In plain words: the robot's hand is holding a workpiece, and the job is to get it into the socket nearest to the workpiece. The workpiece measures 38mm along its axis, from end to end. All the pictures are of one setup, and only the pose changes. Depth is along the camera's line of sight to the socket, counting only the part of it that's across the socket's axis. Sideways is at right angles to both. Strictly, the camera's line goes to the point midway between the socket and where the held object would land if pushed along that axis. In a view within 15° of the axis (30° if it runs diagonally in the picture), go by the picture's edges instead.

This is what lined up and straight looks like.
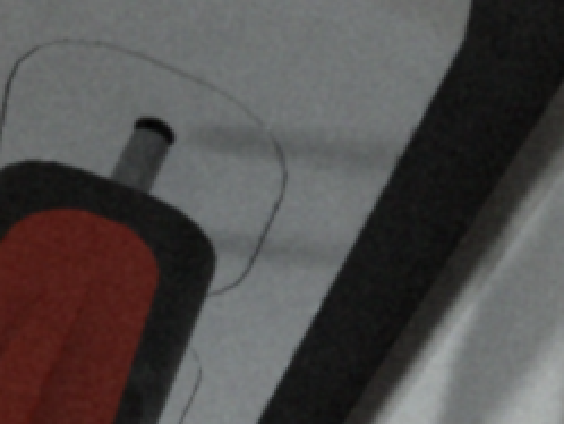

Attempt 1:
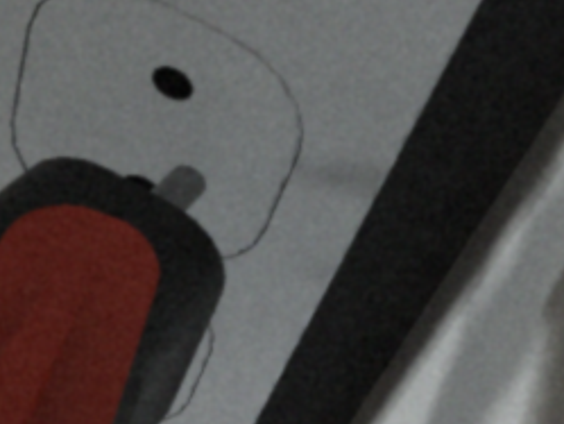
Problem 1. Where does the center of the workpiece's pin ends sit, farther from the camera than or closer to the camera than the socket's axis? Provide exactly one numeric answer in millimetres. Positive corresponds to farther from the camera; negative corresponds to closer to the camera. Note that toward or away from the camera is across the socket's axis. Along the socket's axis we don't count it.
8.4
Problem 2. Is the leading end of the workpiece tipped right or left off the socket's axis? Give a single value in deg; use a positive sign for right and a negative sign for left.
9.5
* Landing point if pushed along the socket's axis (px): [184, 205]
